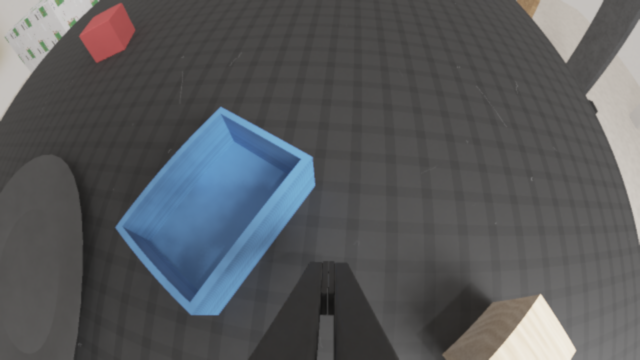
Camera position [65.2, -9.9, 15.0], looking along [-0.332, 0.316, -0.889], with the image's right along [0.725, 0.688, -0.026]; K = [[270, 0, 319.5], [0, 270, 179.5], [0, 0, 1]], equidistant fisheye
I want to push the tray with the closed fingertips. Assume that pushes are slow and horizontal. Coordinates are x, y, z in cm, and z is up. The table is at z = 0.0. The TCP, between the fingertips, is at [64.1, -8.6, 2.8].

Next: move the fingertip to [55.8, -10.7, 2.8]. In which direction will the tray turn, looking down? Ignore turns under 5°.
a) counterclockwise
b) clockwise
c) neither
c

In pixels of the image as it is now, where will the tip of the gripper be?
[192, 188]

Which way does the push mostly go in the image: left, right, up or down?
left

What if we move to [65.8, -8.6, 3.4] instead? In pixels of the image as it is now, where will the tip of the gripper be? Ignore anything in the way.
[357, 295]

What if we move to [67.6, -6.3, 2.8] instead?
[419, 282]

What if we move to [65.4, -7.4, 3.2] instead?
[370, 270]

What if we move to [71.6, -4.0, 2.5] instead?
[497, 292]

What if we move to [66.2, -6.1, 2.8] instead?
[398, 261]

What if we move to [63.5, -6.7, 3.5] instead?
[348, 228]
